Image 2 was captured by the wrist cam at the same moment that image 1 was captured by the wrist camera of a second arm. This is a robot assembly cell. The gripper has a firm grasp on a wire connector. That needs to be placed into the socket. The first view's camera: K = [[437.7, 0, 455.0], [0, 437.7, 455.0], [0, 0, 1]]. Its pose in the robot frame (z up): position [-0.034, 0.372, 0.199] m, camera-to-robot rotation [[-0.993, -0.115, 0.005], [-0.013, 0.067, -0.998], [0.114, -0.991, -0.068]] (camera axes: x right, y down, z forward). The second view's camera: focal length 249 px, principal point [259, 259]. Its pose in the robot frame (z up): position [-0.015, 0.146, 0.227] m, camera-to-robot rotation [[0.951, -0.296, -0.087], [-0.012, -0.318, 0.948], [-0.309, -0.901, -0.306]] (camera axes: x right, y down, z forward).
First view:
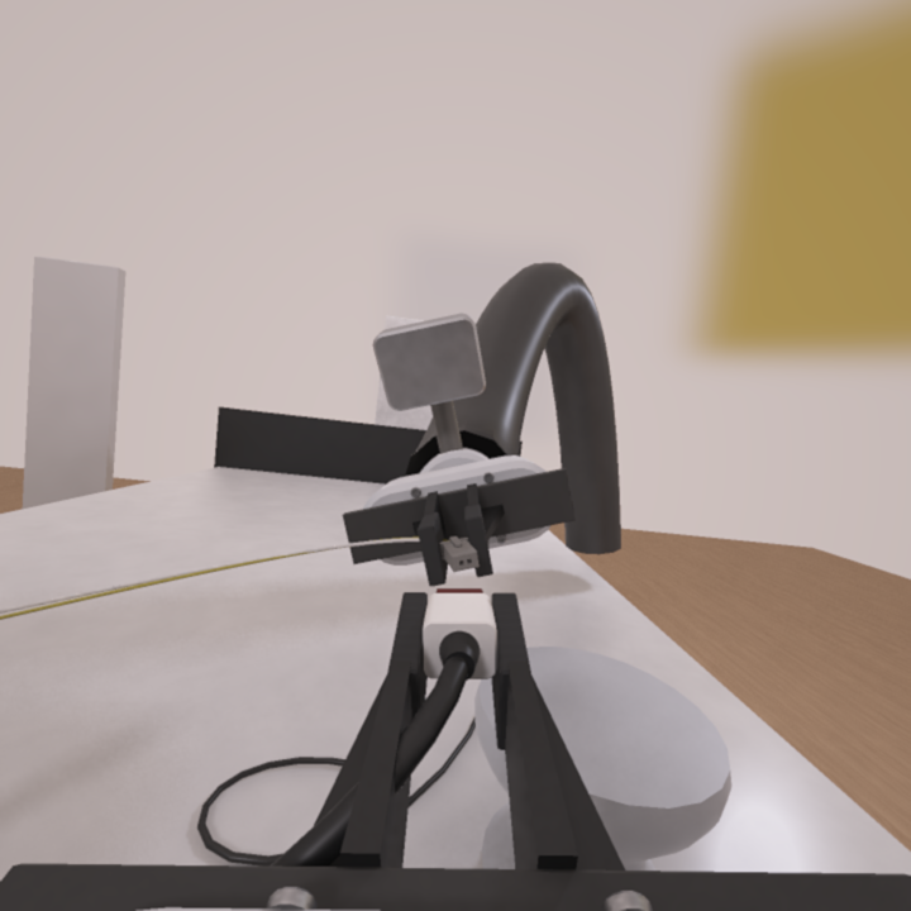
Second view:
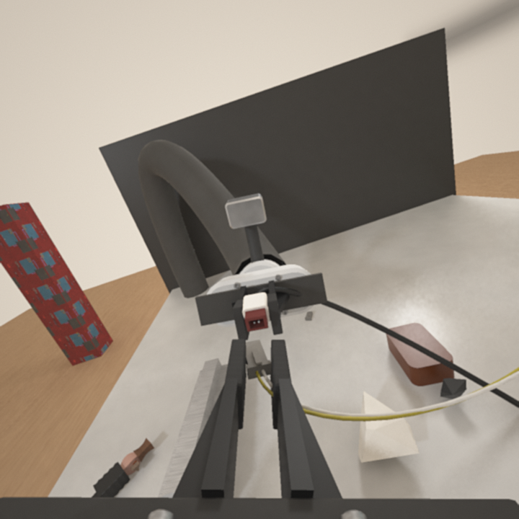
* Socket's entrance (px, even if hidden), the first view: [459, 604]
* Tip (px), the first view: [465, 562]
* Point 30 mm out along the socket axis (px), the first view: [459, 569]
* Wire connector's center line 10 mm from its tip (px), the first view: [458, 553]
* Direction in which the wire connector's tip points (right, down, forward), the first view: [0.20, 0.05, -0.98]
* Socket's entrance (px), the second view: [256, 323]
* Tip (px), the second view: [251, 345]
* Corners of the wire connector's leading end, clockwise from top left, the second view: [242, 342], [259, 339], [260, 348], [243, 351]
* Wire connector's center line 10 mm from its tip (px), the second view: [256, 360]
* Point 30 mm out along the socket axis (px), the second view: [257, 364]
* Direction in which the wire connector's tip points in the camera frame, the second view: [-0.23, -0.28, 0.93]
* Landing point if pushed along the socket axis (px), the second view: [251, 317]
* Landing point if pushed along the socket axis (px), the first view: [466, 587]
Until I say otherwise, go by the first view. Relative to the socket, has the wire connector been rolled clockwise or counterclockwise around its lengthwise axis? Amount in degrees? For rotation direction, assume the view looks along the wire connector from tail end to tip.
8° clockwise
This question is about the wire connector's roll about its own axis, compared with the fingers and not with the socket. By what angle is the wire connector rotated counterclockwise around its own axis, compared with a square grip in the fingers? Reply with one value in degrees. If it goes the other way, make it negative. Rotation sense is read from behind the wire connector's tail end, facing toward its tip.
4
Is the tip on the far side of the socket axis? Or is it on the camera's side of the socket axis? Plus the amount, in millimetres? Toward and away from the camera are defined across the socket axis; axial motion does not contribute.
4.4 mm to the camera's side
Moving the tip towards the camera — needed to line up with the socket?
No
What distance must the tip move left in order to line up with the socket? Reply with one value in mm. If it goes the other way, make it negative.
1.9
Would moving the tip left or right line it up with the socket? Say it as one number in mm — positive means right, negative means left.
-1.9
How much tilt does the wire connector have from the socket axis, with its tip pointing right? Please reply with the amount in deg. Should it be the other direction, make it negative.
12
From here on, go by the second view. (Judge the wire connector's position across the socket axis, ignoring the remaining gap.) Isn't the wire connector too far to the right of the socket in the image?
No
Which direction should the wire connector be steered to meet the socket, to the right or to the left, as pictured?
It should be steered to the right.
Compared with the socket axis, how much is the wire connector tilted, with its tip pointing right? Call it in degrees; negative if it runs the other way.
-12
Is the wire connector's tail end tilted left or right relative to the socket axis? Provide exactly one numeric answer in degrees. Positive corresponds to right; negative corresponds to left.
12
